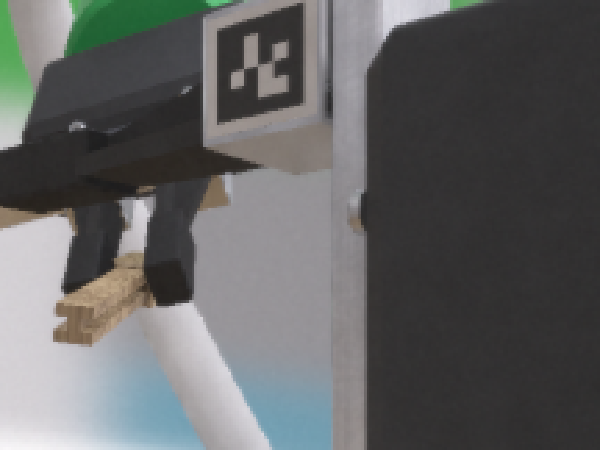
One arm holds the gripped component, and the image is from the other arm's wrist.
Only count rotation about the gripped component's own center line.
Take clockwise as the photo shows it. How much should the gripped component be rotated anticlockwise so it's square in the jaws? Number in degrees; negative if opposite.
18.8
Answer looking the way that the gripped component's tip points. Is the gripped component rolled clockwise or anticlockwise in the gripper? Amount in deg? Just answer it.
18.8 degrees anticlockwise
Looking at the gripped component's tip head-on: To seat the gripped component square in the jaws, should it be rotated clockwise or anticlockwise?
anticlockwise
